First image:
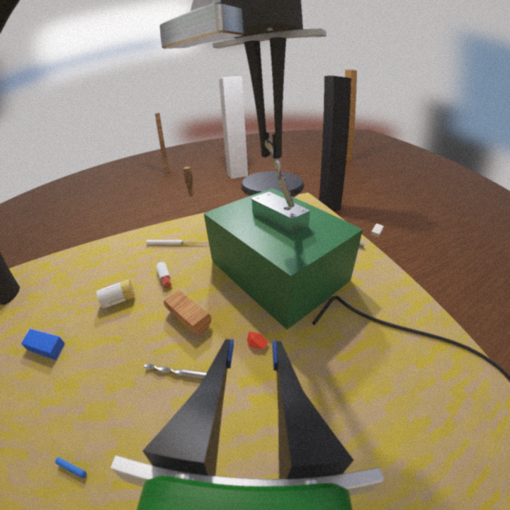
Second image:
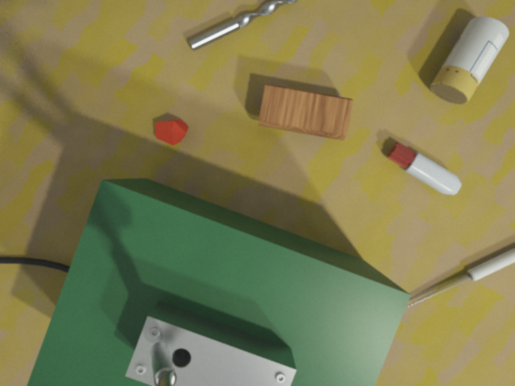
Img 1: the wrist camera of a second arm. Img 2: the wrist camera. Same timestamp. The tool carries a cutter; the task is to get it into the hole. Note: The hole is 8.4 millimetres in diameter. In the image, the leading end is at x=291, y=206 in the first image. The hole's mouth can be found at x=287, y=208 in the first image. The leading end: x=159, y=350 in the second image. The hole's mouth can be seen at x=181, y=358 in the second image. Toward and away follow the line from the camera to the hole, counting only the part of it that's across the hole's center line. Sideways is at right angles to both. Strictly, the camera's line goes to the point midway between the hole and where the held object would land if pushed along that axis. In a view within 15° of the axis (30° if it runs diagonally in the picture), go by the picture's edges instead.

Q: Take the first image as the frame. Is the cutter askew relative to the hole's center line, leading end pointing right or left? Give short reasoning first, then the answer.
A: Leading end at x=291, y=206
50 mm back along its center line: x=276, y=165
If it were straight, that would be at x=292, y=162
The difference has a component of 15.7 px left
At about 1.0 px/mm, that's 15.7 / 1.0 = 15.7 mm
Its rear end leans asin(15.7 / 50) = 18° that way, so its leading end points right
Answer: Right
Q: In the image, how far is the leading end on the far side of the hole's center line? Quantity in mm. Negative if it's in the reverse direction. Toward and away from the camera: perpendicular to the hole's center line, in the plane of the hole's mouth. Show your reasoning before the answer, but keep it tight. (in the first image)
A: The first image: leading end at x=291, y=206, hole at x=287, y=208
The second image: leading end at x=159, y=350, hole at x=181, y=358
Let g be the gap along the axis, d the offset away from the first image's camera, and s the offset to the right in the first image
s ≈ 4.7 mm
In the first image it looks 2.0 mm out along the axis: 0.89 g + 0.45 d = 2.0
In the second image it looks -9.9 mm across the axis (right is positive): 0.7 d - 0.71 s = -9.9
Solving: g = 7.0 mm, d = -9.4 mm
Answer: -9.4
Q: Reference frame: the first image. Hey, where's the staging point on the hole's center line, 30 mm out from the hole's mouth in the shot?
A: x=287, y=183
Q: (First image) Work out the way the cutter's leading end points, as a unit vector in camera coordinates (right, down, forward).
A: [0.36, 0.76, 0.55]
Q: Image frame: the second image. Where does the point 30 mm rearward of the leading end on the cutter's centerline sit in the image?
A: x=164, y=374
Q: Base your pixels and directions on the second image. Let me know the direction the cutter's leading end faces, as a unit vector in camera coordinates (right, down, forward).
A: [-0.30, 0.10, 0.95]
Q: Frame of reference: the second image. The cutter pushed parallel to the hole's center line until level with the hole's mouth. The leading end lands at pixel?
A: x=162, y=343
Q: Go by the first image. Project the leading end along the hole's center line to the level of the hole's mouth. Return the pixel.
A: x=291, y=212
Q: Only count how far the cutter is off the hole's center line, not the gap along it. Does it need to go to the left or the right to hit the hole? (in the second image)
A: right
